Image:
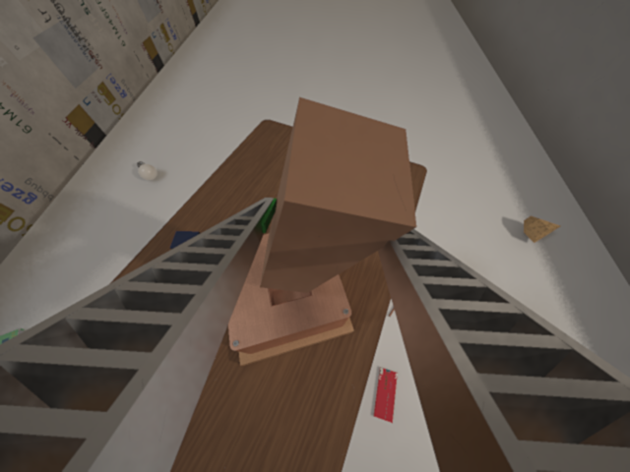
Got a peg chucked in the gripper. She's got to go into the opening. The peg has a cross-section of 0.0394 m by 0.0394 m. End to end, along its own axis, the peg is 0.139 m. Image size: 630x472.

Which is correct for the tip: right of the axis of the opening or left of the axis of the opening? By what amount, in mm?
Right, 3 mm
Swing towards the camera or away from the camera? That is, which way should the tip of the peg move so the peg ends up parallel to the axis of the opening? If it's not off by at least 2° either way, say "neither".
Towards
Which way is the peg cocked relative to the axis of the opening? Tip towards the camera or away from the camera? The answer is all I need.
Away
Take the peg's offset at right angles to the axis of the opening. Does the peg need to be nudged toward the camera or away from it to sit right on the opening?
Away from it
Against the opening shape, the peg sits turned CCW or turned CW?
CW
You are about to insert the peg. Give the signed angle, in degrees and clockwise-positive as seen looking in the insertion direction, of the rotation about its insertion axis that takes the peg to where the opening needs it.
-19°
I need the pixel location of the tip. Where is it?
(287, 266)
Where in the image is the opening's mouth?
(287, 280)
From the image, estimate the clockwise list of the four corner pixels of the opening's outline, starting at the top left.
(264, 267), (302, 258), (312, 294), (271, 305)
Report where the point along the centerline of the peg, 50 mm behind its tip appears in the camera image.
(298, 248)
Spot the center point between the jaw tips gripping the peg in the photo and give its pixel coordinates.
(320, 205)
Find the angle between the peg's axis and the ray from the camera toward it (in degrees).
16°
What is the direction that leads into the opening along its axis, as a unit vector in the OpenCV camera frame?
[-0.01, 0.50, 0.86]
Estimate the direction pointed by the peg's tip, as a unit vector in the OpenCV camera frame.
[-0.26, 0.36, 0.90]
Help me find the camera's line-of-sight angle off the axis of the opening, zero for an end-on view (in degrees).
20°
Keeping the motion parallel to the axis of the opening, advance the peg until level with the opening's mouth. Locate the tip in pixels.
(291, 283)
